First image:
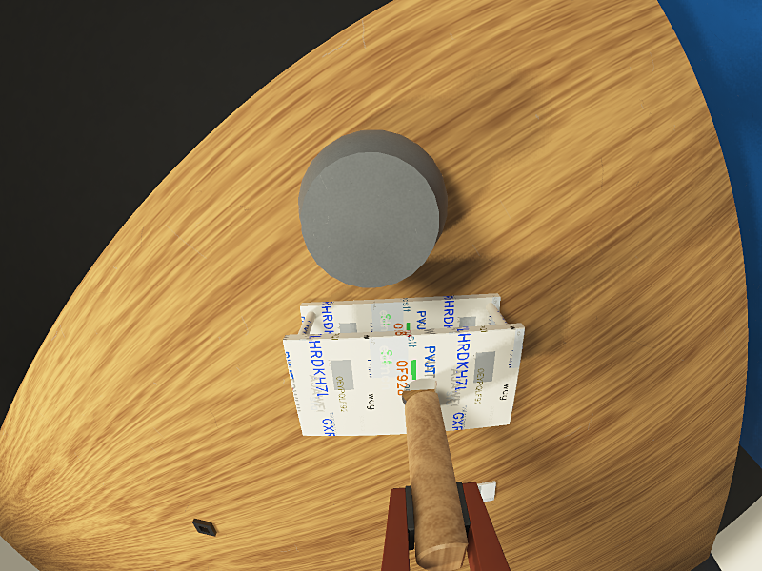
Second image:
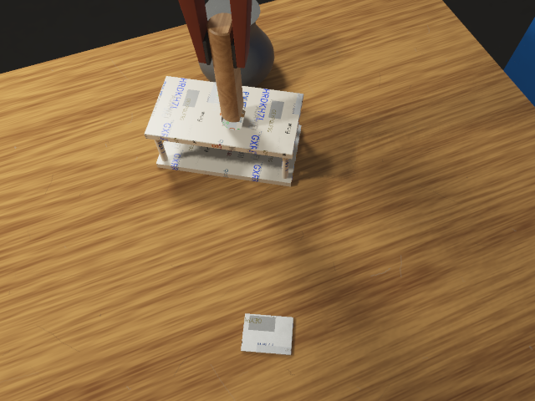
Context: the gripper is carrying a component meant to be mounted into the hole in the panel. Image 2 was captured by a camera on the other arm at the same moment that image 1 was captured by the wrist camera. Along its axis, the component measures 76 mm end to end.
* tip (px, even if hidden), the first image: (425, 406)
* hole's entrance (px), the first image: (423, 395)
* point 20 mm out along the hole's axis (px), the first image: (427, 424)
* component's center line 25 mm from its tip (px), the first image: (431, 445)
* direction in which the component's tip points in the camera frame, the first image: [0.00, -0.34, 0.94]
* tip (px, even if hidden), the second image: (234, 112)
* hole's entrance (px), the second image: (235, 118)
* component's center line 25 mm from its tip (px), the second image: (231, 87)
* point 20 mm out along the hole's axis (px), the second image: (232, 99)
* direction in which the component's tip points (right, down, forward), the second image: [0.00, 0.48, 0.88]
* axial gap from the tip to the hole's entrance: 7.2 mm
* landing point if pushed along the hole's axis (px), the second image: (235, 119)
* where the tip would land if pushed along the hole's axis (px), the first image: (423, 396)
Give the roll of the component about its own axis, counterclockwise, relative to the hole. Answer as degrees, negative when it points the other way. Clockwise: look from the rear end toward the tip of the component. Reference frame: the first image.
0.0
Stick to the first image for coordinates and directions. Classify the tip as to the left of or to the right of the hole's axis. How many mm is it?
right, 0.1 mm
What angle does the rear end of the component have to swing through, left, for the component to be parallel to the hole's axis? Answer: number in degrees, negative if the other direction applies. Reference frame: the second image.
-0.2
